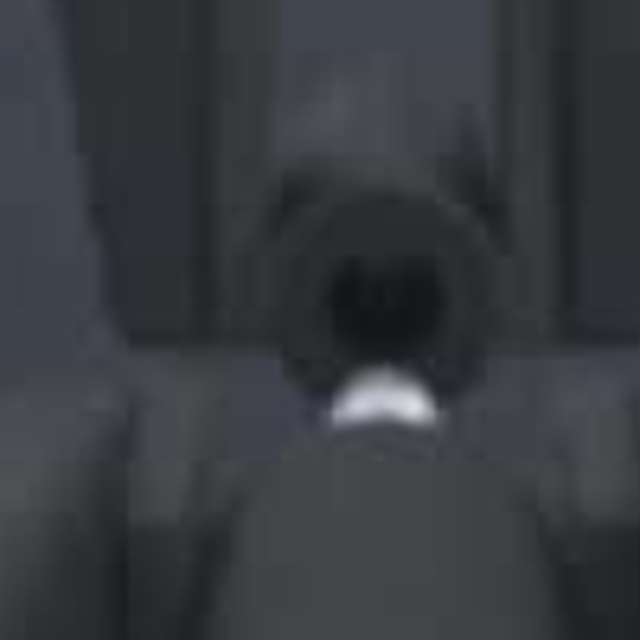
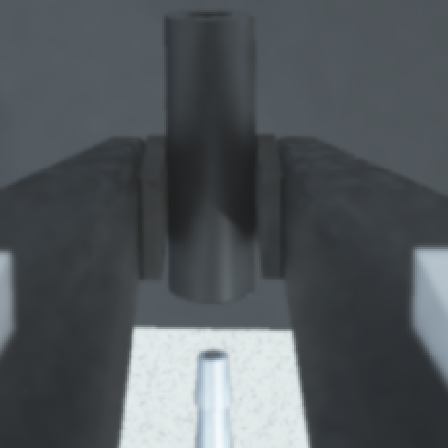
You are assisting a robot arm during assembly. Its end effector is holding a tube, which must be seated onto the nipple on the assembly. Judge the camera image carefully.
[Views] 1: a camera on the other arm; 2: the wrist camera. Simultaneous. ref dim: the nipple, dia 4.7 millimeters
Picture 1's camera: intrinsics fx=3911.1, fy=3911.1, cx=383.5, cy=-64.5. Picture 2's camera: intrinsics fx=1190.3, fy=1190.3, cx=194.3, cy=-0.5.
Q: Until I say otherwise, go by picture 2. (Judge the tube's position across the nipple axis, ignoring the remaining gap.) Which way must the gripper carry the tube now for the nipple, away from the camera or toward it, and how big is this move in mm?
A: Away from the camera, 2.6 mm.
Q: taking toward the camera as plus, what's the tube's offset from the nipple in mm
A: +2.6 mm
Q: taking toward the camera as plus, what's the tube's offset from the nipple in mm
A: +2.6 mm
